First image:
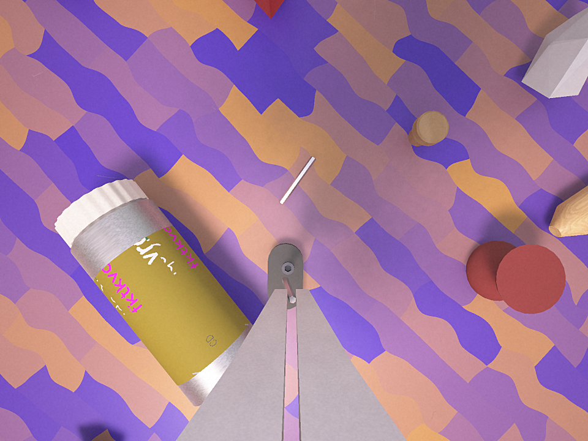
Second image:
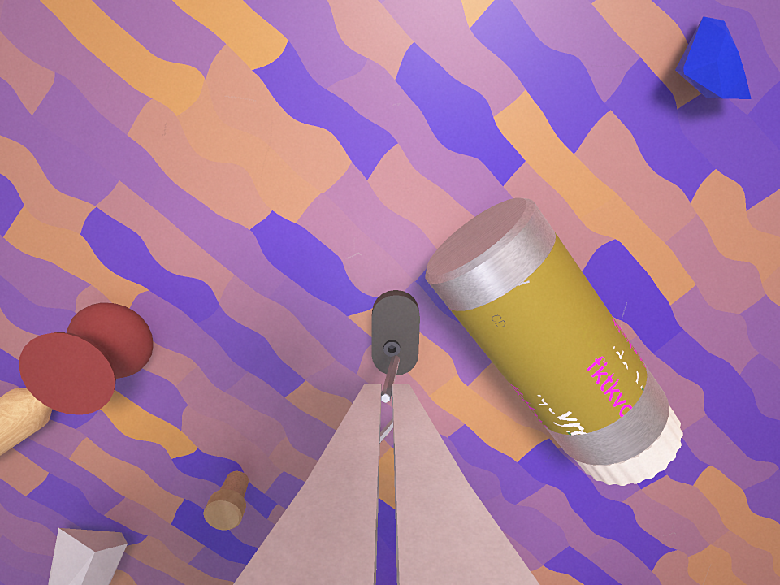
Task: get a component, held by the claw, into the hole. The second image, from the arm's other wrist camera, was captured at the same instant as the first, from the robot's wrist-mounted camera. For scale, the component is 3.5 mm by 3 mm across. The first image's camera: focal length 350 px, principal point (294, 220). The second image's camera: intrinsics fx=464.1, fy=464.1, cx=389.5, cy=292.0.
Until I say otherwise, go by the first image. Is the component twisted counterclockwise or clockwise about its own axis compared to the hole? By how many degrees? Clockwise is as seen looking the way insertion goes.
Unclear from this view: somewhere between 7° clockwise and 24° counterclockwise. I'd look again from closer, or from another side.
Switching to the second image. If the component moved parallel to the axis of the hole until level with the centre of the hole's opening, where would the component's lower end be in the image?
(395, 341)
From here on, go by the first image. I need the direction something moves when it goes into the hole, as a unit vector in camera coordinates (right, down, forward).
[-0.01, 0.00, 1.00]
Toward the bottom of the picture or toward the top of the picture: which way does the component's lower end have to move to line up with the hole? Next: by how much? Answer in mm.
up, 4 mm
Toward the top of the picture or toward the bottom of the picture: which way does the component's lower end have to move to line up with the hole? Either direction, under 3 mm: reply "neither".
up
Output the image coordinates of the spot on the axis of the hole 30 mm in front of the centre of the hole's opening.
(287, 277)
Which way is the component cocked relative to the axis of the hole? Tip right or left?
left
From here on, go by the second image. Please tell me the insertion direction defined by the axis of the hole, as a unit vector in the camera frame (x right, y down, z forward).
[-0.01, -0.34, 0.94]
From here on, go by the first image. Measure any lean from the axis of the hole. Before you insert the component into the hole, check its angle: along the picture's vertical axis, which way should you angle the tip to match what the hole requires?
Down
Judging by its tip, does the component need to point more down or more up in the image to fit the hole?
down
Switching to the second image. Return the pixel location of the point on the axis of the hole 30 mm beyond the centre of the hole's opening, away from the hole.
(392, 387)
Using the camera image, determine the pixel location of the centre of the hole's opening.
(391, 349)
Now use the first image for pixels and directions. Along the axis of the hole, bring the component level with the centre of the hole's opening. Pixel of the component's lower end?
(285, 274)
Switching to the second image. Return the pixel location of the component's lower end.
(395, 358)
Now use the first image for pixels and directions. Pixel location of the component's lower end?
(285, 279)
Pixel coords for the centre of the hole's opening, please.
(287, 268)
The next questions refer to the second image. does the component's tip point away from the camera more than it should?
yes
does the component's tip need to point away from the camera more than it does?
no
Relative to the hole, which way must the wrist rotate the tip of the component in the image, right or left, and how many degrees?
Left, 7 degrees
